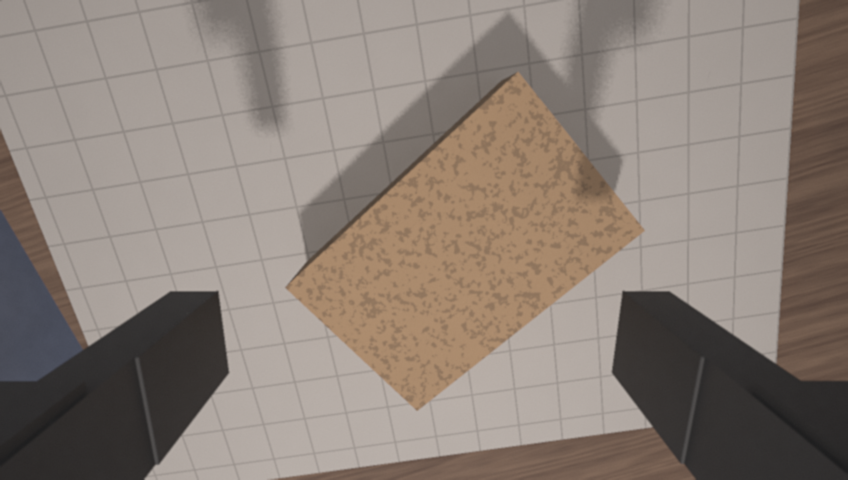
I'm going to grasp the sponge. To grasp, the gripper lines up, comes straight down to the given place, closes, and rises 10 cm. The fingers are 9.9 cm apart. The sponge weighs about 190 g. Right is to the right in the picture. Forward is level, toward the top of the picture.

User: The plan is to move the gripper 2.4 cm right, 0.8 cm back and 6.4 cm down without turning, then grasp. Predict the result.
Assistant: A finger hits the sponge on the way in.
